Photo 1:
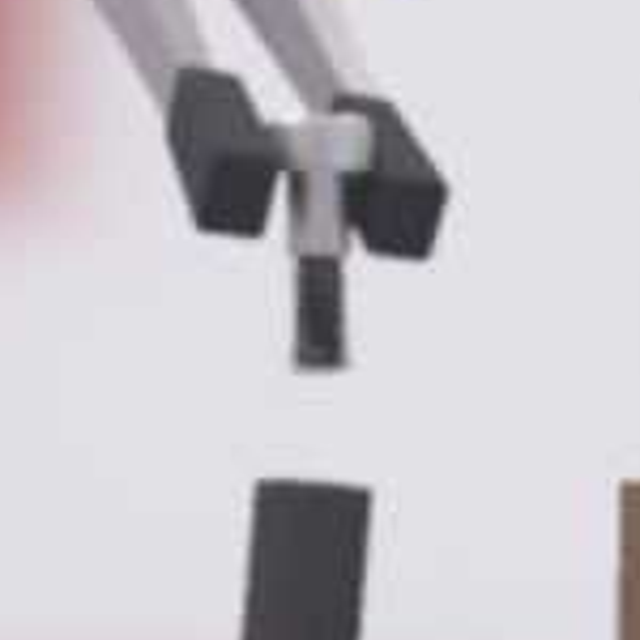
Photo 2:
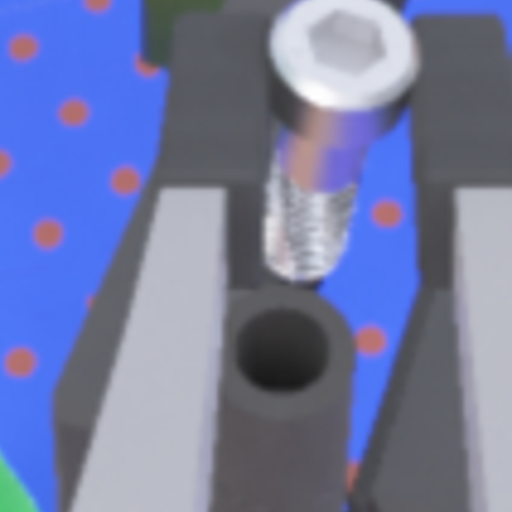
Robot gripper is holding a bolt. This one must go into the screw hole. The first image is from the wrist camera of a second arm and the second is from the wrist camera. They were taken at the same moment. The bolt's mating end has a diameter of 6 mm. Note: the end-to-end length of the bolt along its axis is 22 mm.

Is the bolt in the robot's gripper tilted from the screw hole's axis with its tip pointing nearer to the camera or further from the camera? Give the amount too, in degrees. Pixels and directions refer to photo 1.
3 degrees further
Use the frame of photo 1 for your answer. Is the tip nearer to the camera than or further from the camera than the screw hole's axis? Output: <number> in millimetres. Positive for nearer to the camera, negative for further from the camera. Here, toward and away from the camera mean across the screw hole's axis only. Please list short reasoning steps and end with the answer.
Photo 1: tip at [320, 370], screw hole at [314, 484]
Photo 2: tip at [300, 244], screw hole at [282, 350]
Let g be the gap along the axis, d the offset away from photo 1's camera, and s the offset to the right in photo 1
s ≈ -0.3 mm
In photo 1 it looks 9.8 mm out along the axis: 1.0 g + 0.08 d = 9.8
In photo 2 it looks 7.0 mm out along the axis: 0.51 g - 0.83 d + 0.24 s = 7.0
Solving: g = 10.0 mm, d = -2.4 mm
Answer: 2.4
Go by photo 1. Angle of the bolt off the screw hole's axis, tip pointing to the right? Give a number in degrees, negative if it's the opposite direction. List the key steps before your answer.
Tip at [320, 370]
20 mm back along its center line: [317, 143]
If it were straight, that would be at [339, 145]
The difference has a component of 22.3 px to the left
At about 11.33 px/mm, that's 22.3 / 11.33 = 2.0 mm
Its tail end leans asin(2.0 / 20) = 6° that way, so its tip points to the right
Answer: 6
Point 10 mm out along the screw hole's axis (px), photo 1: [323, 371]
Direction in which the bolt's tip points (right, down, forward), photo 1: [0.01, 1.00, -0.04]
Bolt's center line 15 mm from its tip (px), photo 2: [330, 111]
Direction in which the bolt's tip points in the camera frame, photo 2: [-0.14, 0.72, 0.68]
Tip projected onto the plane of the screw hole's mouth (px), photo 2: [297, 322]
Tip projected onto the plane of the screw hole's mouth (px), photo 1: [310, 486]
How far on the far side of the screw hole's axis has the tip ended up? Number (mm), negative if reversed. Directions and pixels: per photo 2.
2.3
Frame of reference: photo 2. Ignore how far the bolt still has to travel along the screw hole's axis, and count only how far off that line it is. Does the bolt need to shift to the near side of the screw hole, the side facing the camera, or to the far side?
near
